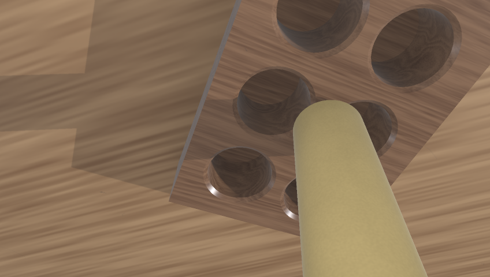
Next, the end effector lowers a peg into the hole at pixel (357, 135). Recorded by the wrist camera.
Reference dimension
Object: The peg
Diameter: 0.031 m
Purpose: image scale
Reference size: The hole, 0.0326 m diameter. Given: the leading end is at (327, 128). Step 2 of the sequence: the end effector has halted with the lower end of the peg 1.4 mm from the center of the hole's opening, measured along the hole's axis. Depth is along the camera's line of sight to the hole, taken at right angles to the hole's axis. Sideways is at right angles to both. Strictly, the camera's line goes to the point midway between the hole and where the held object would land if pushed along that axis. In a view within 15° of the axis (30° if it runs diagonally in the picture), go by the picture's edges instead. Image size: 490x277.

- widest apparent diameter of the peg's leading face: 61 px
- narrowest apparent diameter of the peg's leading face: 50 px
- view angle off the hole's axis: 37 degrees
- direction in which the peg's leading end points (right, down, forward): [0.08, -0.55, 0.83]
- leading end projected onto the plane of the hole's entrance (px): (326, 126)
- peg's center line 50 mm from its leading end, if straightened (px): (360, 207)
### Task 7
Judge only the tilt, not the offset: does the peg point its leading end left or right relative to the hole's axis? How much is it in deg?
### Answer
right, 5 degrees
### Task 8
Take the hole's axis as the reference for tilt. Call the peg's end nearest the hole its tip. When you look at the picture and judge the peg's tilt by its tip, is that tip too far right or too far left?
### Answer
The tip is too far right.
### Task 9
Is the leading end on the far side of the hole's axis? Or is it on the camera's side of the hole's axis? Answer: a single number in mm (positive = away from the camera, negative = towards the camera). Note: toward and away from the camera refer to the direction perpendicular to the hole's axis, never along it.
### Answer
-11
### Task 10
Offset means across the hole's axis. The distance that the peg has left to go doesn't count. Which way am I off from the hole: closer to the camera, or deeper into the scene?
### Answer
Closer to the camera.
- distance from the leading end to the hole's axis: 16 mm
